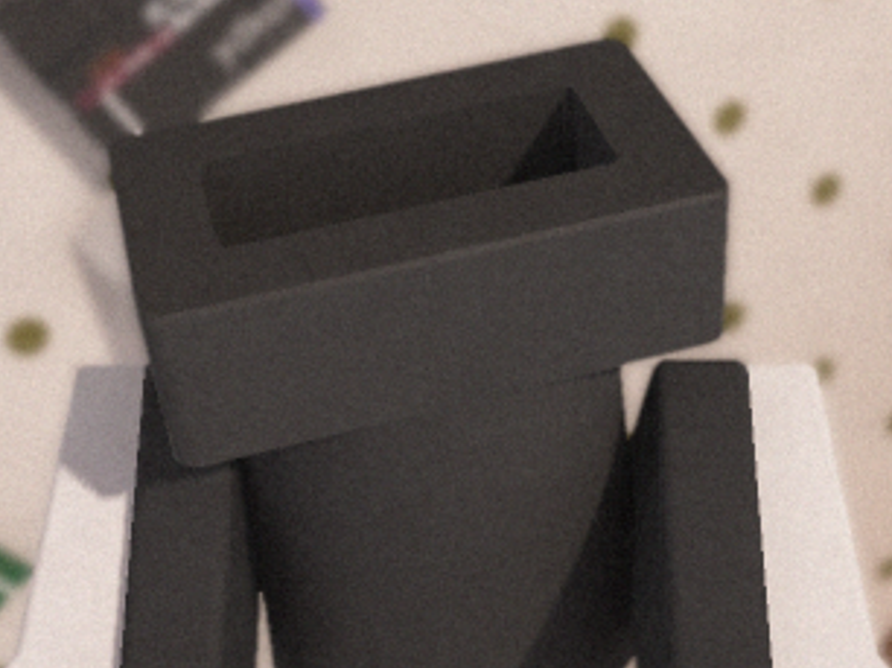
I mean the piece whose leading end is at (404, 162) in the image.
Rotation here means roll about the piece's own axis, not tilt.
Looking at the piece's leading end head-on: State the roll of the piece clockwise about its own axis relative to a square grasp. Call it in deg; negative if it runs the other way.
-15
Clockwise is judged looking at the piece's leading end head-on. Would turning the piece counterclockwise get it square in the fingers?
No
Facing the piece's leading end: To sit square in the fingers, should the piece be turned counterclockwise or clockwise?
Clockwise
